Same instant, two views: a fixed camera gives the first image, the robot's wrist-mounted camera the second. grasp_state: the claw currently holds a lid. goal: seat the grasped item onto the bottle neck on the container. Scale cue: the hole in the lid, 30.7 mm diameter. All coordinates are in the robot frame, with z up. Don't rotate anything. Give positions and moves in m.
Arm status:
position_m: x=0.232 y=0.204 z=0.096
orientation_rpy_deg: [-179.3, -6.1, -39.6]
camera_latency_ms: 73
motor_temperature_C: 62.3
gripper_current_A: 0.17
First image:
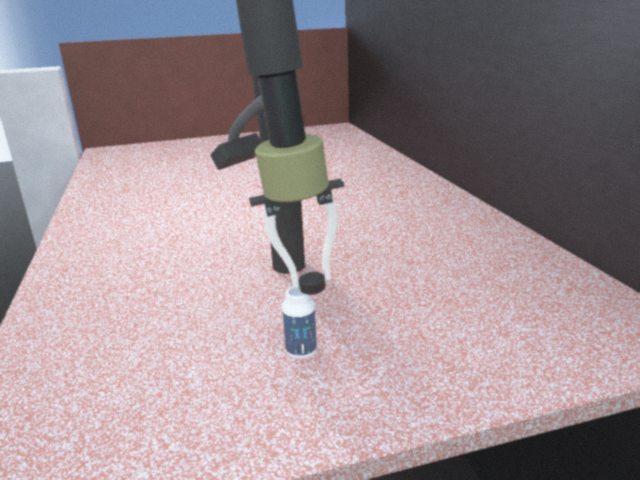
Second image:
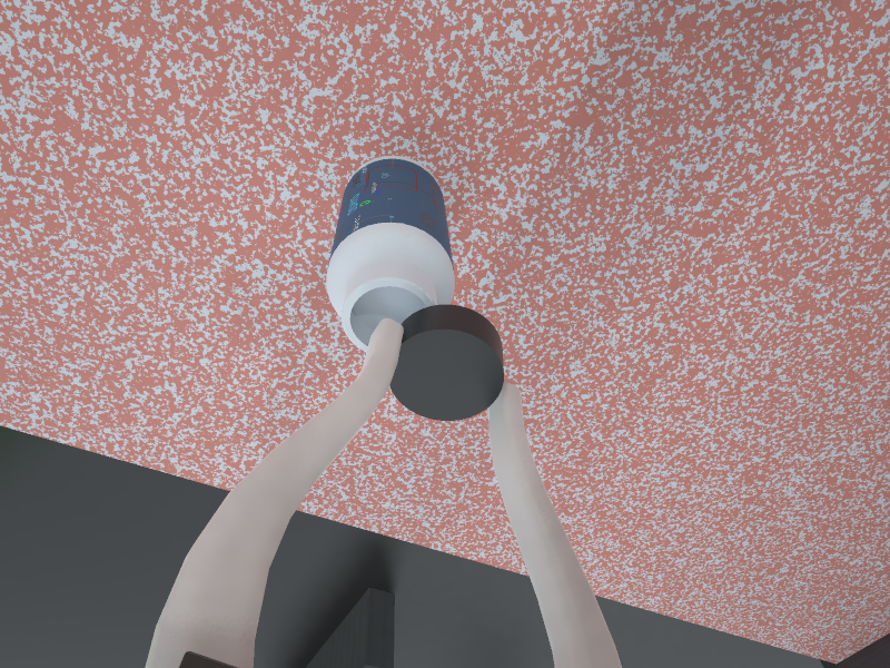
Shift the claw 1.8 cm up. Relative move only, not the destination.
x=0.000 y=0.000 z=0.018
